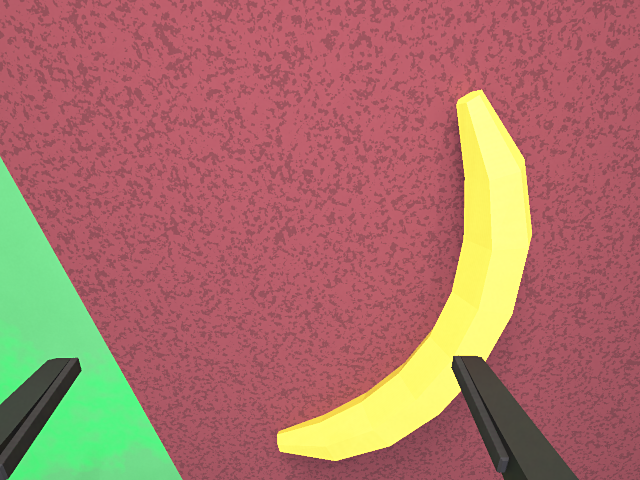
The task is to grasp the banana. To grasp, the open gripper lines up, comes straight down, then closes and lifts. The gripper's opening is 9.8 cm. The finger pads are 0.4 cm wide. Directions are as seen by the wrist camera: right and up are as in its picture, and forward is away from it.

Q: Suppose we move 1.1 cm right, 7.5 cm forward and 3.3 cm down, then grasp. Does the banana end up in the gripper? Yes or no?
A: No

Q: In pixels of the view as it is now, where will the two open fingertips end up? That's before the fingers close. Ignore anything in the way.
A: [199, 390] and [424, 388]

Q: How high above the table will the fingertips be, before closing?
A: 1.1 cm

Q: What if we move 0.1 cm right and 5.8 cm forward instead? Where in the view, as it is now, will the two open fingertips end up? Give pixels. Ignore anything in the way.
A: [165, 321] and [411, 320]

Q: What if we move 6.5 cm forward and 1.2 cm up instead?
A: [167, 289] and [404, 289]

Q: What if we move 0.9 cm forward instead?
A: [98, 354] and [442, 352]

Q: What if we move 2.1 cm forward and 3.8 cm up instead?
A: [118, 221] and [431, 222]

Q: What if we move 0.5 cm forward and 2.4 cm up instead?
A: [90, 268] and [446, 268]

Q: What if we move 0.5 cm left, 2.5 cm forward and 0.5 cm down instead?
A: [109, 355] and [414, 353]

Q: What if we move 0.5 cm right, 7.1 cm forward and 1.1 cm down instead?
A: [183, 342] and [413, 341]
